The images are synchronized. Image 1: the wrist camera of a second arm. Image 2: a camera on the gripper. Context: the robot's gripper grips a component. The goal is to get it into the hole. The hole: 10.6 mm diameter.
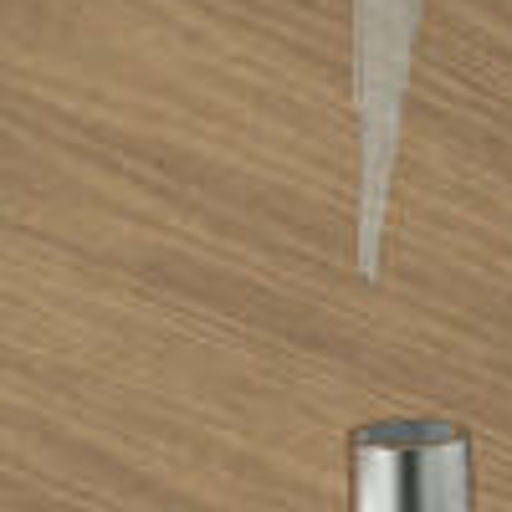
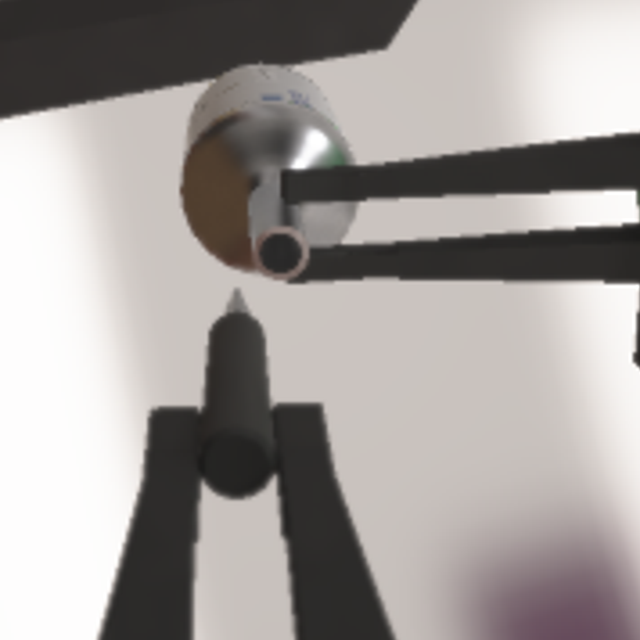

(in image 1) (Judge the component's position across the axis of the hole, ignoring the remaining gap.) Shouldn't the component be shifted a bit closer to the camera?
Yes
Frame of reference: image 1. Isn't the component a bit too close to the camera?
No
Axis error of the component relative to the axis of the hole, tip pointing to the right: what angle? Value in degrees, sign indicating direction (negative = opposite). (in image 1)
-7.0
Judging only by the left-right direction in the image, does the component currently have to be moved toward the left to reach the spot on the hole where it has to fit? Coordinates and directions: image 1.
No
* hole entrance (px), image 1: (408, 432)
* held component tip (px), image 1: (366, 276)
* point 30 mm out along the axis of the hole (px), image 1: (397, 162)
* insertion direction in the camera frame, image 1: [0.04, 0.97, 0.24]
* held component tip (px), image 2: (236, 292)
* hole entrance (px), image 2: (280, 253)
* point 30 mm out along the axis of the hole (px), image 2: (287, 294)
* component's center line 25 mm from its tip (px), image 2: (236, 317)
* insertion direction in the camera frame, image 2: [-0.03, -0.30, 0.95]
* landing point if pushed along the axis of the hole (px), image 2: (236, 270)
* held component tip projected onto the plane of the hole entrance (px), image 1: (372, 409)
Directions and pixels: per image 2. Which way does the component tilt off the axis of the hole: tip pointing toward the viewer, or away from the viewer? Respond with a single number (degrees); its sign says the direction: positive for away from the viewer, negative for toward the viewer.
7.0
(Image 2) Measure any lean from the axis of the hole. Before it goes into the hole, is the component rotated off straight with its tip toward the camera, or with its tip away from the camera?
It's rotated with its tip away from the camera.
